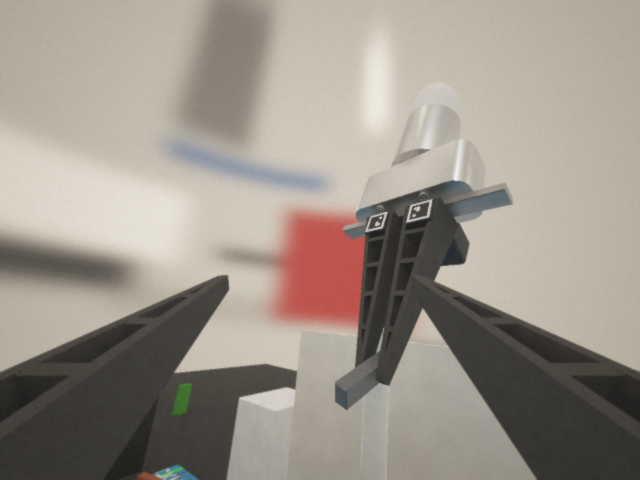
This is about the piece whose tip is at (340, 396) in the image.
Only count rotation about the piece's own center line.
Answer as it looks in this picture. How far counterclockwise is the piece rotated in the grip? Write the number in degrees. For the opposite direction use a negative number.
-16
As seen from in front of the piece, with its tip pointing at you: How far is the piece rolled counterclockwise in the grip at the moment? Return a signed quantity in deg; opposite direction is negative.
-16
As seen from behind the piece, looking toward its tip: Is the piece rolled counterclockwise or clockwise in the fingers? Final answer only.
counterclockwise
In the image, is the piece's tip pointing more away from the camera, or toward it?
toward
